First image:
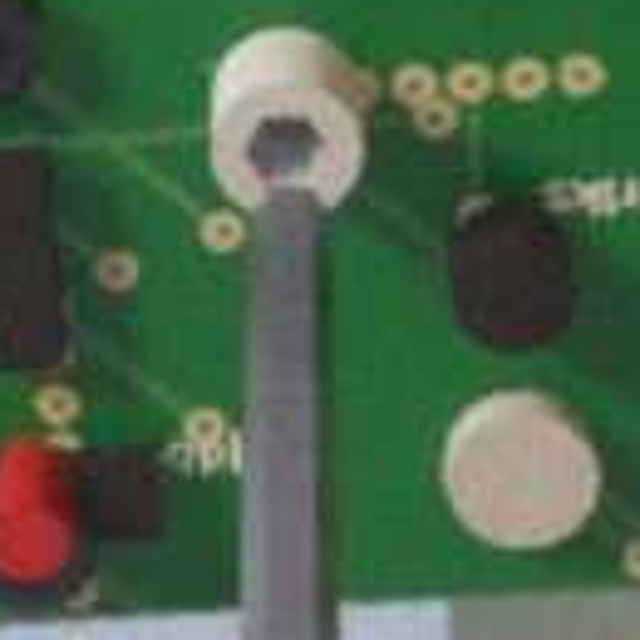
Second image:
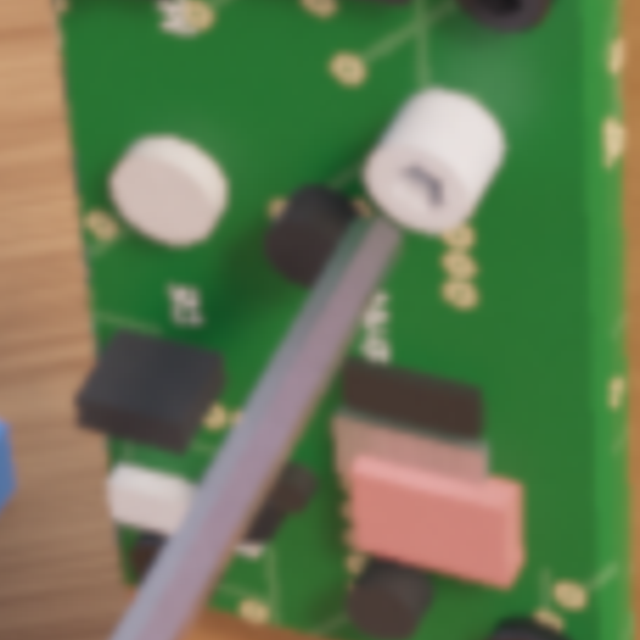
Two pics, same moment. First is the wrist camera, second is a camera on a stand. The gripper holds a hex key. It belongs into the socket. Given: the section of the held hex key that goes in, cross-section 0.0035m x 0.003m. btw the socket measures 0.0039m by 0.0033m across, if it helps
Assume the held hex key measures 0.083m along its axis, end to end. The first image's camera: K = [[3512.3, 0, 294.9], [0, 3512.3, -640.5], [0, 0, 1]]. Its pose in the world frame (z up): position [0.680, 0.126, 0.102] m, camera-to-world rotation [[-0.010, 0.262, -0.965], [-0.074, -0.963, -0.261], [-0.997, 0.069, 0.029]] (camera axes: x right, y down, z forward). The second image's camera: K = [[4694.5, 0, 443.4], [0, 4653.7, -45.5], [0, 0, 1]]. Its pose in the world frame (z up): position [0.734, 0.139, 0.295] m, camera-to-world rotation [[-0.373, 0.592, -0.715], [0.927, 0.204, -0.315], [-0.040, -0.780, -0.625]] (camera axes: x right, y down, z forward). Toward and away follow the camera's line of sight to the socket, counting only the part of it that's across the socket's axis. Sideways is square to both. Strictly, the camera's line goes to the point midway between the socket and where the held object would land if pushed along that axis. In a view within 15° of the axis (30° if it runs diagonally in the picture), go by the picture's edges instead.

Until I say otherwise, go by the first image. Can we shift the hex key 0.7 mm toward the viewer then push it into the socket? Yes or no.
No. Roll the hex key 4° anticlockwise, as seen from its tail end. Then make that move, and slide it straight in.
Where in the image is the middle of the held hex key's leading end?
(291, 215)
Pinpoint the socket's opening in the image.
(286, 151)
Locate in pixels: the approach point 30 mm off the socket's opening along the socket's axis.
(275, 560)
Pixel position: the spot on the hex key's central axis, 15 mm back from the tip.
(291, 404)
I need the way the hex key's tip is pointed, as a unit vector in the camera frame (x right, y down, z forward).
[0.00, -0.24, 0.97]
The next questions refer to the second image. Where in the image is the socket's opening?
(418, 187)
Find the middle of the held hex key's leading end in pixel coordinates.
(379, 234)
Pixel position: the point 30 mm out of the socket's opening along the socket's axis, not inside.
(213, 526)
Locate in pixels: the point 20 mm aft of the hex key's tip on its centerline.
(249, 462)
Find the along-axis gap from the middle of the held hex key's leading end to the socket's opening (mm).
4.4 mm
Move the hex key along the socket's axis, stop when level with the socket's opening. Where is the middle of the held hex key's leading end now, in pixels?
(407, 188)
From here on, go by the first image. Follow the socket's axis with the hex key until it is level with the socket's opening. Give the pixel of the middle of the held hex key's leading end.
(292, 165)
